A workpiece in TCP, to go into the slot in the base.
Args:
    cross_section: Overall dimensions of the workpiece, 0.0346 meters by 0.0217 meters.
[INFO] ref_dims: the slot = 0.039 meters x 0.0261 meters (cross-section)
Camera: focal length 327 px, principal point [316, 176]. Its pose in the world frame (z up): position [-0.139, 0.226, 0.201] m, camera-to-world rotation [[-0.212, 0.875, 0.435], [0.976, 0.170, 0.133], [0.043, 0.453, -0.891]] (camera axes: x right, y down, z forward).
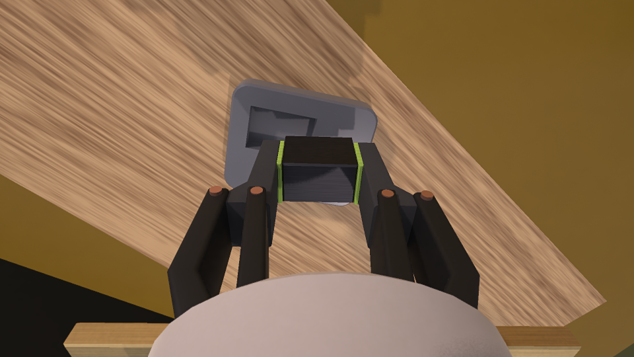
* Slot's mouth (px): [280, 133]
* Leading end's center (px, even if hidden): [318, 154]
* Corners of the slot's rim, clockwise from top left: [250, 105], [317, 118], [308, 158], [245, 147]
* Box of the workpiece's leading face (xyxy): [287, 136, 349, 170]
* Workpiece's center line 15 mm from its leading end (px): [318, 168]
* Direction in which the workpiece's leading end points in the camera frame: [-0.02, -0.55, 0.84]
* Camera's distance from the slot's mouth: 19.8 cm
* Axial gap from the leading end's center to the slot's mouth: 23 mm
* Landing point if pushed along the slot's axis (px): [316, 139]
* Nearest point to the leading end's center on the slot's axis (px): [278, 147]

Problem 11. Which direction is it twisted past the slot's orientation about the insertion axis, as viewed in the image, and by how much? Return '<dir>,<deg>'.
counterclockwise,10

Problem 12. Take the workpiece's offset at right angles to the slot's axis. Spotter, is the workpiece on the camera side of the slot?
No

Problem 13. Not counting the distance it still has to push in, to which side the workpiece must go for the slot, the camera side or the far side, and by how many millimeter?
To the camera side, 3 mm.

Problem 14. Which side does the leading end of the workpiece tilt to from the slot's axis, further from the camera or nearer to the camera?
Nearer

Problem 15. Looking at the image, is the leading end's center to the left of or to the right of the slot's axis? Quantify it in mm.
21 mm right

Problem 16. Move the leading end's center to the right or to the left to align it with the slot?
Left

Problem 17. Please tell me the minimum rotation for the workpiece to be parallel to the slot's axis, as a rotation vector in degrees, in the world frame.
[0, -6, 0]

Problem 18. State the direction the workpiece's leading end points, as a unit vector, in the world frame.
[-0.11, 0.00, -0.99]

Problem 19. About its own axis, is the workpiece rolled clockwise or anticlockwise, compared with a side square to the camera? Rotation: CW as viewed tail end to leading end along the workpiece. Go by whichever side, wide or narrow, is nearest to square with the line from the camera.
Clockwise
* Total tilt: 6 degrees
